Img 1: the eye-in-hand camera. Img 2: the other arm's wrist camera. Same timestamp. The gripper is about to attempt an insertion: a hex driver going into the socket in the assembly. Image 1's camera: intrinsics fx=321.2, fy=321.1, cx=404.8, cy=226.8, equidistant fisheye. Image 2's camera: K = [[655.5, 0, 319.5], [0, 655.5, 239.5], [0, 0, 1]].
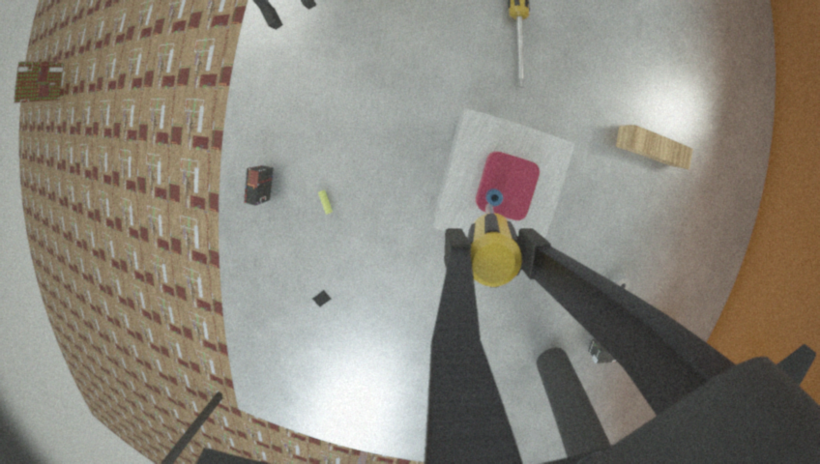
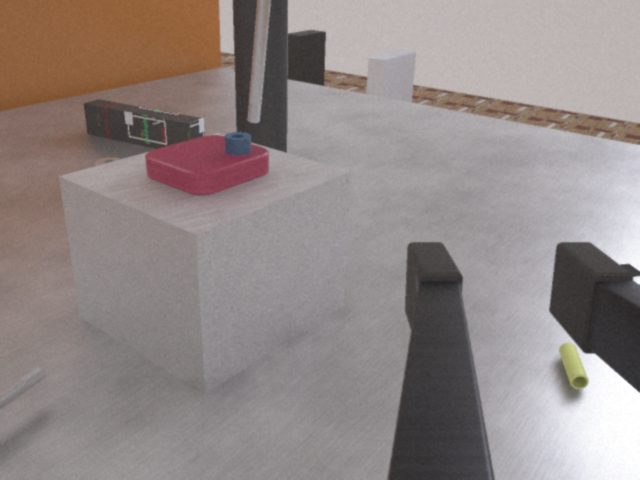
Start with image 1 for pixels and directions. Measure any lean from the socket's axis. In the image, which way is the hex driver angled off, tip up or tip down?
Tip down
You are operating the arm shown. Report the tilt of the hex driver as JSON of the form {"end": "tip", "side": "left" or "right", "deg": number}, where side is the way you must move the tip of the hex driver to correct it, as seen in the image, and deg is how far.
{"end": "tip", "side": "left", "deg": 7}
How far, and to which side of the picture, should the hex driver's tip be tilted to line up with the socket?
7° to the left
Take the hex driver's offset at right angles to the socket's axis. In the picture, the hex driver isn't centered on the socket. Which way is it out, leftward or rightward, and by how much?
Leftward, 5.6 mm
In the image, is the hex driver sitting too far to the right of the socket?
No
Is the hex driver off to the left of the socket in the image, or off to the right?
It's off to the left.
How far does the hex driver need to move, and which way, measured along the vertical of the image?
6.2 mm toward the top
